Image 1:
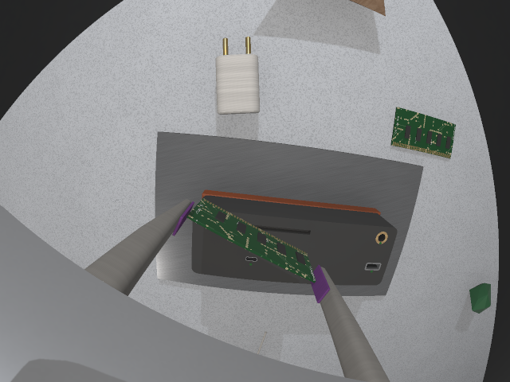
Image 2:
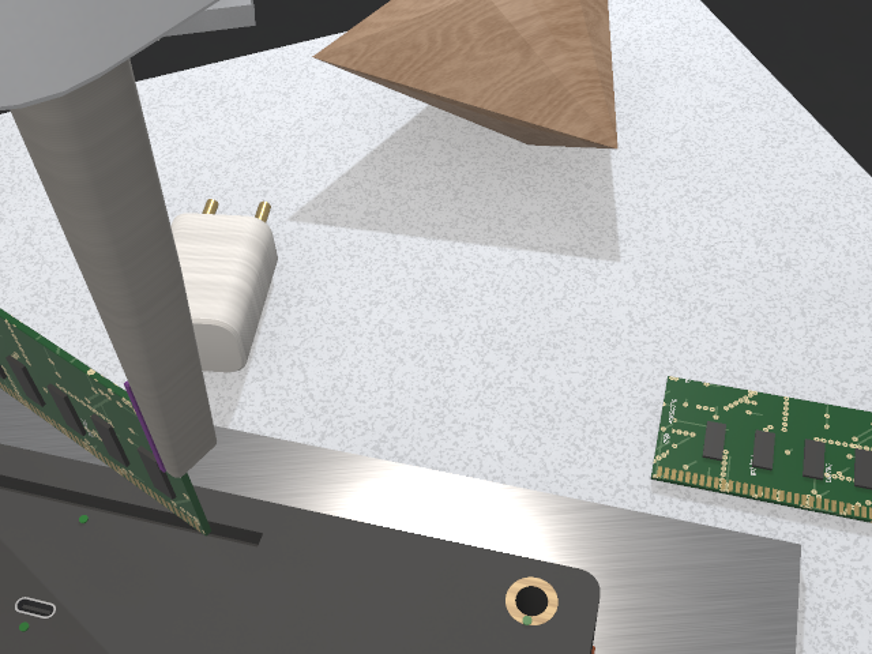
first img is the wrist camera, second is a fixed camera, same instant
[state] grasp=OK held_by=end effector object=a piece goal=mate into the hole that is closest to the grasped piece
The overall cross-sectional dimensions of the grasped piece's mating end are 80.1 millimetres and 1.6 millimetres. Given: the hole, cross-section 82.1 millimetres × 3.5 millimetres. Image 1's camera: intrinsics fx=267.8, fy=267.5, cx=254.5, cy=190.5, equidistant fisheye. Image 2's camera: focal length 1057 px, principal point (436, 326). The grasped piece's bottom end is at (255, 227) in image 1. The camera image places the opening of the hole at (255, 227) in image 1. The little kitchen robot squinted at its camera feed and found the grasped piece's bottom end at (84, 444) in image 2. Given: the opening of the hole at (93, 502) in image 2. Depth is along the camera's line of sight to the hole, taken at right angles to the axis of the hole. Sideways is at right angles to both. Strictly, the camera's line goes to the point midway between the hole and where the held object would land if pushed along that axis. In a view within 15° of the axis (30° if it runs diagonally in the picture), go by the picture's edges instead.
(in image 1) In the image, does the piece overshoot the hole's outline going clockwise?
Yes.

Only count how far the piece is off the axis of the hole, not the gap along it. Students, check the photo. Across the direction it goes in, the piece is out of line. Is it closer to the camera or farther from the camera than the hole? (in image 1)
Closer

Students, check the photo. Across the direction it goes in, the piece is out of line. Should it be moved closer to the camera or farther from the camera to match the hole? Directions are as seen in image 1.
Farther

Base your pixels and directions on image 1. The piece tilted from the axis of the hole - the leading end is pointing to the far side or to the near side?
Far side

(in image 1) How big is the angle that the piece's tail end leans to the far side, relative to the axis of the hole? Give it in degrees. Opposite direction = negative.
-2

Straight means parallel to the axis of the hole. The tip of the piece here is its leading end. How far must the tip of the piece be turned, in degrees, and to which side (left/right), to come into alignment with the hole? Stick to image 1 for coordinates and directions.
2 degrees, left
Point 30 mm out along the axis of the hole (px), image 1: (255, 245)
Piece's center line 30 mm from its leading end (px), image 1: (254, 246)
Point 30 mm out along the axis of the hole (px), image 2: (50, 425)
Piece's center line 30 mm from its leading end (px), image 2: (37, 354)
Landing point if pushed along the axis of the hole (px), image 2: (103, 481)
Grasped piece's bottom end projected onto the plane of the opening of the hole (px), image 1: (255, 219)
